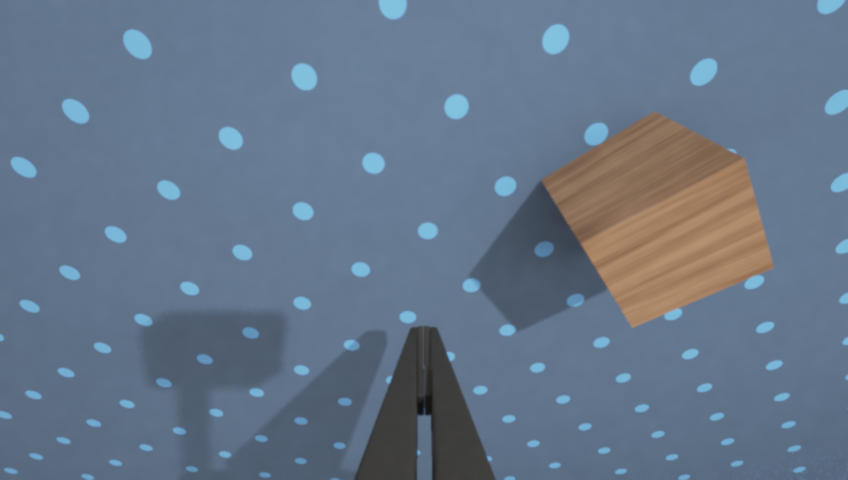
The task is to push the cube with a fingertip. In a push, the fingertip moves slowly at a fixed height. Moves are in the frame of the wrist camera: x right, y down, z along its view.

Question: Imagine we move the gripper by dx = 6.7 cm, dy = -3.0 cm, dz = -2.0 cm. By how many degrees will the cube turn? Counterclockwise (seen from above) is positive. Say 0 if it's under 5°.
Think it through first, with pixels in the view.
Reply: The push goes from (423, 335) to (616, 263).
In the view, it goes mostly right.
The center of mass is at (643, 218). Projected to the push's height, it's at (667, 243).
The push's line passes through the center of mass.
Pushing right, through the center of mass, slides it with almost no turn.
Answer: 0

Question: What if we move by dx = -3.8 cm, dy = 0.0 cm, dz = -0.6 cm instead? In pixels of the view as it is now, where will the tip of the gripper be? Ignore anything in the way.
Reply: (324, 339)

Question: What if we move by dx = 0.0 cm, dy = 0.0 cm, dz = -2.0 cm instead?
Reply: (423, 350)
